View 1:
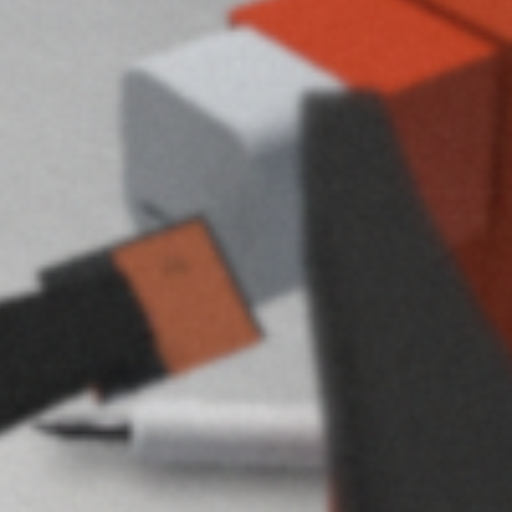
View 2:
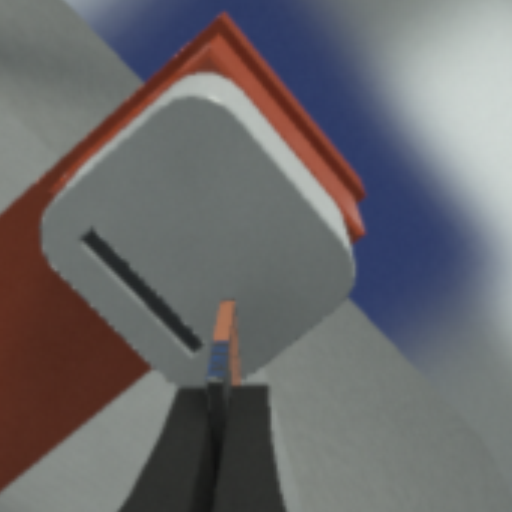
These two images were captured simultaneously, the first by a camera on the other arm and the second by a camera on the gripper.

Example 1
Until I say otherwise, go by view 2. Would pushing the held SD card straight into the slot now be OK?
No. Swing the held SD card's rear end 2 deg further from the camera, pivoting on its leading end. Turn it 37 deg anticlockwise, as seen from its rear end. Move the held SD card 16 mm to the left and 9 mm nearer to the camera. Then push it straight in.
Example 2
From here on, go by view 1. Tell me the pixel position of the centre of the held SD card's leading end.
(233, 276)
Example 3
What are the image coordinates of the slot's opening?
(183, 237)
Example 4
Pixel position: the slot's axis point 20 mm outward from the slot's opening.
(87, 277)
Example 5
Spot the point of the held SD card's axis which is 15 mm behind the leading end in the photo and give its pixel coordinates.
(158, 304)
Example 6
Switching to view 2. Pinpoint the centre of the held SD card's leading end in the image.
(233, 372)
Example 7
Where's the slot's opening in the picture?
(144, 294)
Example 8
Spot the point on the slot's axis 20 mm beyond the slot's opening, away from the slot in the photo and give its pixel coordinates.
(125, 346)
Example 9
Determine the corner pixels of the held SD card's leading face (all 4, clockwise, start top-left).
(221, 299), (235, 298), (245, 440), (232, 441)
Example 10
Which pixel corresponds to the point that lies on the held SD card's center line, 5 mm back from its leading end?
(232, 384)
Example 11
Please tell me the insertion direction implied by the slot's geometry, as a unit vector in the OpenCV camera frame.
[-0.06, -0.41, 0.91]
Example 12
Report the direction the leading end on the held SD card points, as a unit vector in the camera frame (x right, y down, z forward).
[-0.06, -0.37, 0.93]
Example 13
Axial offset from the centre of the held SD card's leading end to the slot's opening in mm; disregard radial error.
3 mm
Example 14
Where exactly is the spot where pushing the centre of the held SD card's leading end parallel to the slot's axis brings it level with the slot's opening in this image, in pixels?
(234, 365)
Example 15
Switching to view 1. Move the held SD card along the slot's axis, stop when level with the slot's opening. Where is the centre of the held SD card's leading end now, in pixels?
(245, 271)
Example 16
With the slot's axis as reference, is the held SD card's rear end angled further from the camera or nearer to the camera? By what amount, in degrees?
Further, 1 deg
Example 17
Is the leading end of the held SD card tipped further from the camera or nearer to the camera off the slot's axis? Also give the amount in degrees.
Nearer, 1 deg
